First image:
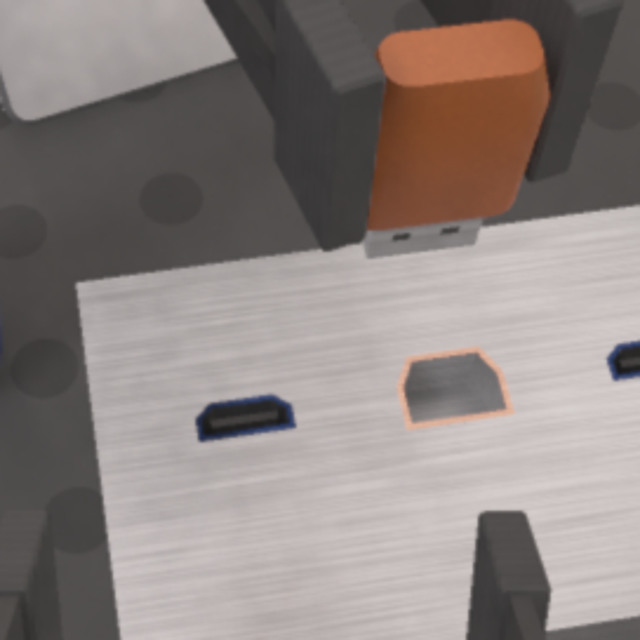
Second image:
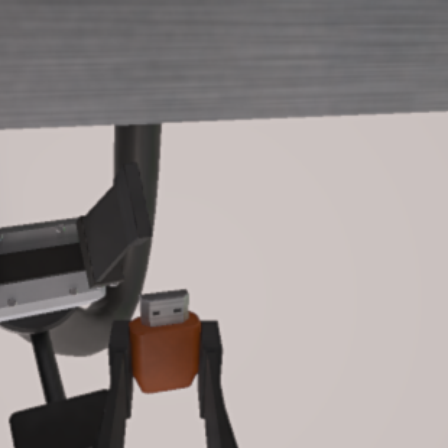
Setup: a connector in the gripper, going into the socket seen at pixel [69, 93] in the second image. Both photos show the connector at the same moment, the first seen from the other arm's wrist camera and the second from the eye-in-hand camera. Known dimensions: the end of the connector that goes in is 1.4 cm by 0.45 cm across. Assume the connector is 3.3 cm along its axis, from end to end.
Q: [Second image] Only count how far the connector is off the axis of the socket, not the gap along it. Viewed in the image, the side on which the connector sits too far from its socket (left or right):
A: Right
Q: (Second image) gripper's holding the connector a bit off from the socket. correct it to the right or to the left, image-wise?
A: to the left
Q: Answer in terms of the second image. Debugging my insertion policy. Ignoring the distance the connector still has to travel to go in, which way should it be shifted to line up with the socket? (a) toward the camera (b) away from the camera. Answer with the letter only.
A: a
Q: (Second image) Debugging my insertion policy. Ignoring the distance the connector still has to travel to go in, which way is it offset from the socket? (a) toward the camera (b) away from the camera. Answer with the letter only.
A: b
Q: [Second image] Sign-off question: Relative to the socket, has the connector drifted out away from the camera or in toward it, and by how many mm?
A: Out away from the camera, 8.0 mm
